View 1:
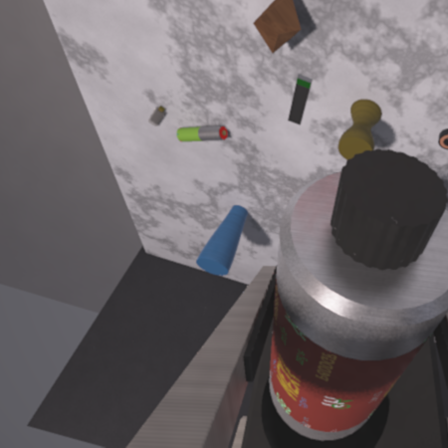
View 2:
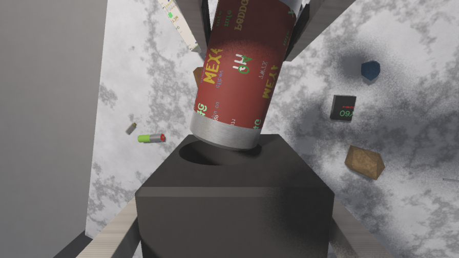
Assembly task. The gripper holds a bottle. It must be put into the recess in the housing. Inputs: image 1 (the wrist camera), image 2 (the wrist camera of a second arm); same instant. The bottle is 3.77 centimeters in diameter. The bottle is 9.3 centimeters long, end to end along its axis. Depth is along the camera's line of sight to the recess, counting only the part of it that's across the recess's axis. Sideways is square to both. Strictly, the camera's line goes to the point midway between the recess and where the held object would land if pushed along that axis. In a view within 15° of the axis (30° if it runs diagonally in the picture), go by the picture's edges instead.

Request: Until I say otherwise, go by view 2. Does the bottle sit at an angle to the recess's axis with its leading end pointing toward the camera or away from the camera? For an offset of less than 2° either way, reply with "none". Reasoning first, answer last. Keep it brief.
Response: If it were straight, the bottle would be seen about 75° from end-on
It's seen about 74° from end-on
Its back end leans 75 - 74 = 1° toward the camera, so its leading end points away from the camera
Final answer: none
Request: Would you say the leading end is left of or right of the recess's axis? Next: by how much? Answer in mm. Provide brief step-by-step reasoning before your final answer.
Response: Leading end at (222, 138), recess at (221, 148)
Gap along the axis ≈ 4.6 mm
Pushed straight in, it lands at (222, 146)
Its miss has a component of 1.3 px right
Scale that way ≈ 1.84 px/mm
Offset = 1.3 / 1.84 = 0.7 mm
Final answer: right, 0.7 mm
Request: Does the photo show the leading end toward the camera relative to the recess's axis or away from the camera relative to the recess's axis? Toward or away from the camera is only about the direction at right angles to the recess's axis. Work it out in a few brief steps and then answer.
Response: View 2: leading end at (222, 138), recess at (221, 148)
View 1: leading end at (325, 377), recess at (324, 397)
Let g be the gap along the axis, d the offset away from view 2's camera, and s the offset to the right in view 2
s ≈ 0.7 mm
In view 2 it looks 5.9 mm out along the axis: 0.95 g + 0.32 d = 5.9
In view 1 it looks 5.2 mm out along the axis: 0.33 g + 0.85 d - 0.4 s = 5.2
Solving: g = 4.6 mm, d = 4.6 mm
Final answer: away
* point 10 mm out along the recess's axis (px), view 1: (320, 386)
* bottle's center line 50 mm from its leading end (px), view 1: (350, 307)
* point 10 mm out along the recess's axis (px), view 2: (221, 130)
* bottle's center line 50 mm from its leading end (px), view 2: (248, 44)
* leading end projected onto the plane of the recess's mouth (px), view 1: (327, 382)
